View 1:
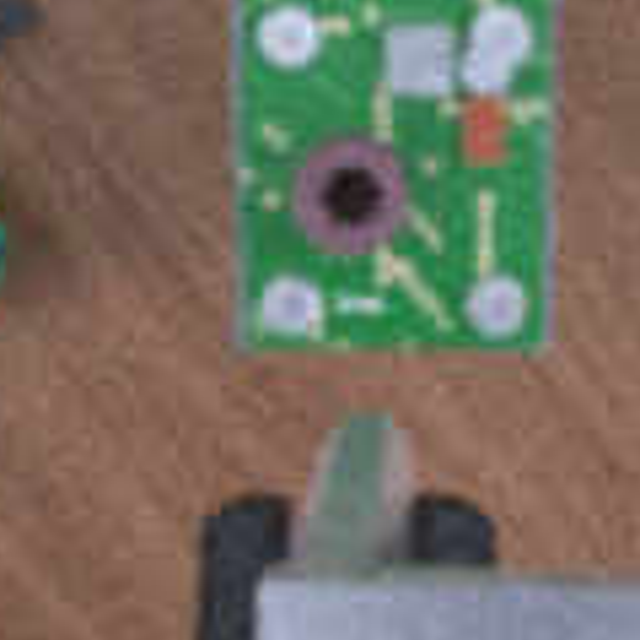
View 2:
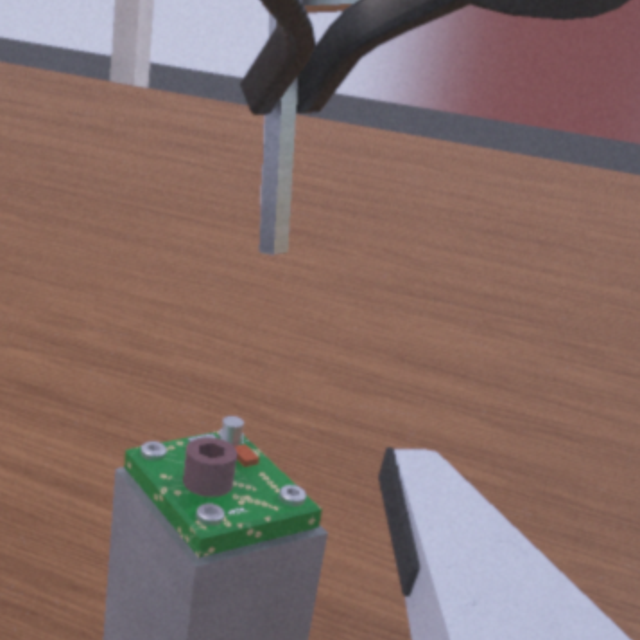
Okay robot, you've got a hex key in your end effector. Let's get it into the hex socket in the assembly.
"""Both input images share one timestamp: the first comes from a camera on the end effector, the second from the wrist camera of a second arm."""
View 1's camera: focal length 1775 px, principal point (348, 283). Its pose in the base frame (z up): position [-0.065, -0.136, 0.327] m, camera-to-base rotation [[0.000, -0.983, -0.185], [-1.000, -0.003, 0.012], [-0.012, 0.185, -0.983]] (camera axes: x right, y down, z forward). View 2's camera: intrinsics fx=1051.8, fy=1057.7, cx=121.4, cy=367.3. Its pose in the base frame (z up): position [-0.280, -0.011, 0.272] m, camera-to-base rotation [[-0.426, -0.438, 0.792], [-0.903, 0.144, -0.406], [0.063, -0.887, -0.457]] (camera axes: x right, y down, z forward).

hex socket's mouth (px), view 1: (351, 198)
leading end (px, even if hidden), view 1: (366, 451)
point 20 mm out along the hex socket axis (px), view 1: (349, 227)
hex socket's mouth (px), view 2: (211, 450)
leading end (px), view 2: (273, 251)
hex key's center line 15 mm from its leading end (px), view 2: (276, 181)
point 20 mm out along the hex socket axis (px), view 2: (220, 378)
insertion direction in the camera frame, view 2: [-0.06, 0.89, 0.46]
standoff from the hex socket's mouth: 56.5 mm
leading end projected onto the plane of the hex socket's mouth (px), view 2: (242, 474)
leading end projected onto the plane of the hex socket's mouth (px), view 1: (367, 306)

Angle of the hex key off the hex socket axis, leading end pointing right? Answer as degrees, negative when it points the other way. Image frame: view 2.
4.7

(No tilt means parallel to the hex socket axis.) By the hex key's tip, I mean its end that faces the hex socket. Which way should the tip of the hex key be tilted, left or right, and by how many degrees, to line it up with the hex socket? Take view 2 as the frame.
Left, 4.7 degrees

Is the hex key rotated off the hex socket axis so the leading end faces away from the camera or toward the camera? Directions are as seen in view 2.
toward

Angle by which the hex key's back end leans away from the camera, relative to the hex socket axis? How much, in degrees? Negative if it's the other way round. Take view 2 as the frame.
4.1

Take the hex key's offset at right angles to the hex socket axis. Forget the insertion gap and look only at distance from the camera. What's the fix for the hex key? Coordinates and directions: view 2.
Move it away from the camera.

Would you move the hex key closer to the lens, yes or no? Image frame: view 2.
No

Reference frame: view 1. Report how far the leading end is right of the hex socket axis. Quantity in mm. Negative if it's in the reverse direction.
1.8
